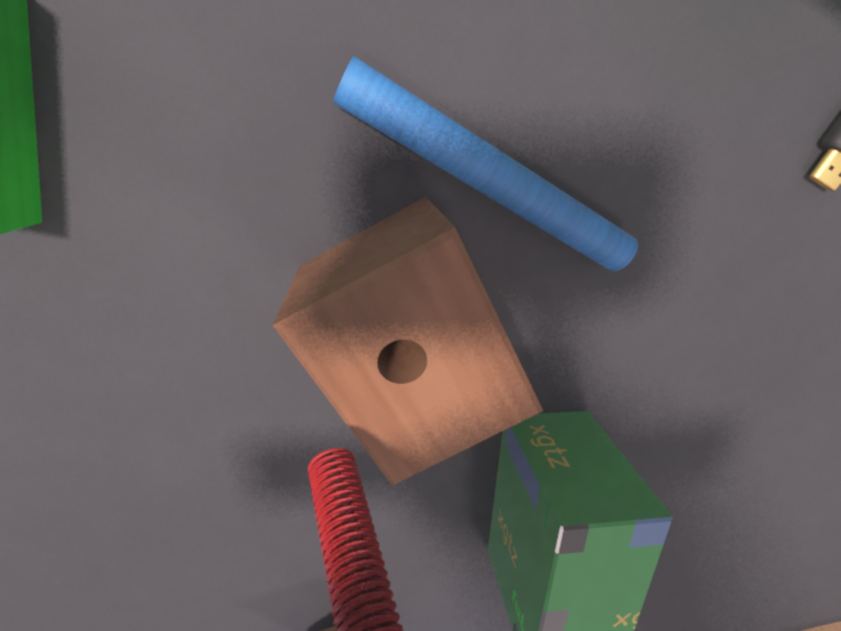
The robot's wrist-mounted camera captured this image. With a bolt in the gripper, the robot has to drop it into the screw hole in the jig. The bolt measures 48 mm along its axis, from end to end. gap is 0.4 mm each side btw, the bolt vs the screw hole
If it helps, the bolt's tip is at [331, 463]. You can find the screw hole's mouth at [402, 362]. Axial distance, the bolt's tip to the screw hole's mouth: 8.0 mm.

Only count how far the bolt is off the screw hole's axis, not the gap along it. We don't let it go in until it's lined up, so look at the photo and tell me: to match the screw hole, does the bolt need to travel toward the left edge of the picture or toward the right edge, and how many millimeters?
Toward the right edge, 12.3 mm

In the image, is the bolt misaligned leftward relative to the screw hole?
Yes

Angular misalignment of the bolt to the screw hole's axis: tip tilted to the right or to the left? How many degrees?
left, 13°

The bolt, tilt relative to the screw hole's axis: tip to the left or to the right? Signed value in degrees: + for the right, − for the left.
-13

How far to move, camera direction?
14.1 mm toward the camera.

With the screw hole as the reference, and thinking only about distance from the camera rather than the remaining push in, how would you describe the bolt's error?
Further from the camera than the target

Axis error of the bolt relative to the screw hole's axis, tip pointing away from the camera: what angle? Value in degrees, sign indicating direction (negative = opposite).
-12

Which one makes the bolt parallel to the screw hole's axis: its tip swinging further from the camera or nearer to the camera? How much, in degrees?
further, 12°
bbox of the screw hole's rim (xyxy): [377, 339, 427, 383]
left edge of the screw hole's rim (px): [377, 363]
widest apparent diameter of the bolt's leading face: 48 px
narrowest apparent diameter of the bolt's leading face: 29 px
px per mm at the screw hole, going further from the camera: 5.1
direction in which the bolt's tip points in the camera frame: [-0.34, -0.55, 0.77]
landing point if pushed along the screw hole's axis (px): [334, 432]
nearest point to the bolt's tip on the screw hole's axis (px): [406, 387]
